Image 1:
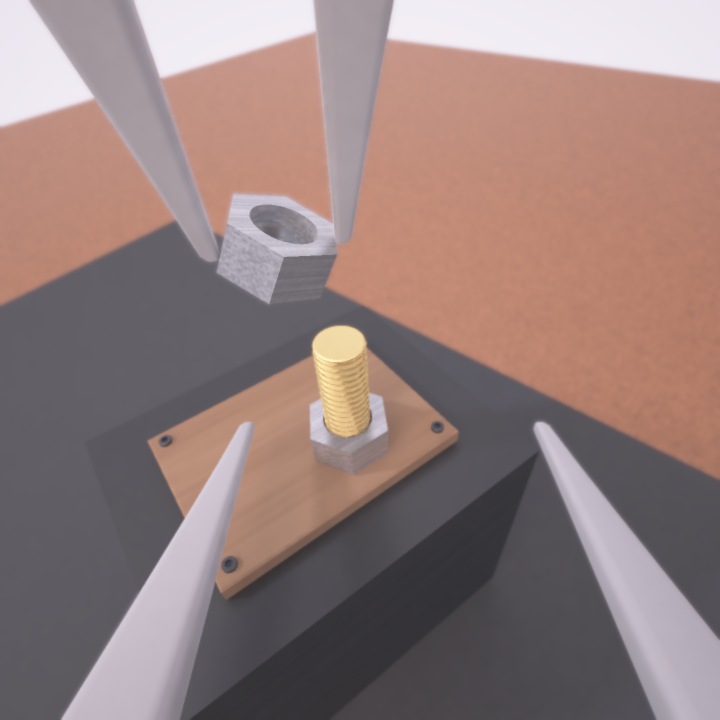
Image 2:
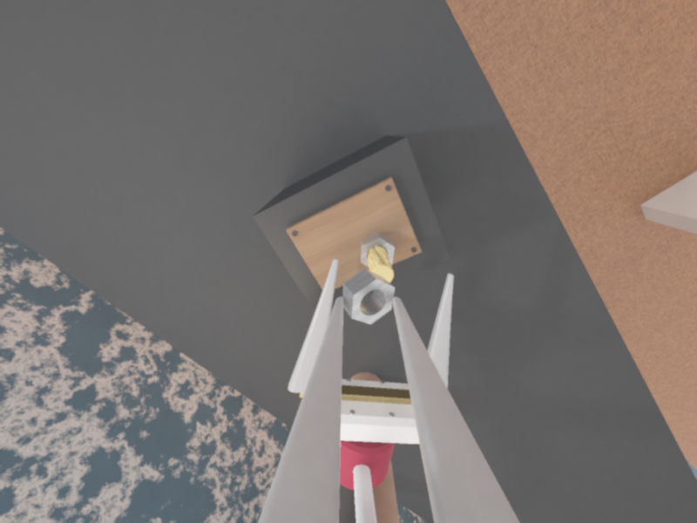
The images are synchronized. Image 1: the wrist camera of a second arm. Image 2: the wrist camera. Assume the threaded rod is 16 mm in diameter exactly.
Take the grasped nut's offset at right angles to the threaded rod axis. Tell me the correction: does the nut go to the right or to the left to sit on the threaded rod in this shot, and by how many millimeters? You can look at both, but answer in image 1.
To the right, 15 millimeters

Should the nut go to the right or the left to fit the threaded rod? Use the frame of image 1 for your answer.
It should go to the right.

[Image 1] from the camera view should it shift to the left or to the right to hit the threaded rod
to the right

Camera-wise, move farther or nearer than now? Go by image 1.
Nearer

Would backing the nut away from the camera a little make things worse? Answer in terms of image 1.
Yes

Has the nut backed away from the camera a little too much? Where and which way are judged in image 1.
Yes

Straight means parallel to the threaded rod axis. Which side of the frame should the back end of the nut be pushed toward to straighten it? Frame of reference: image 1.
Left
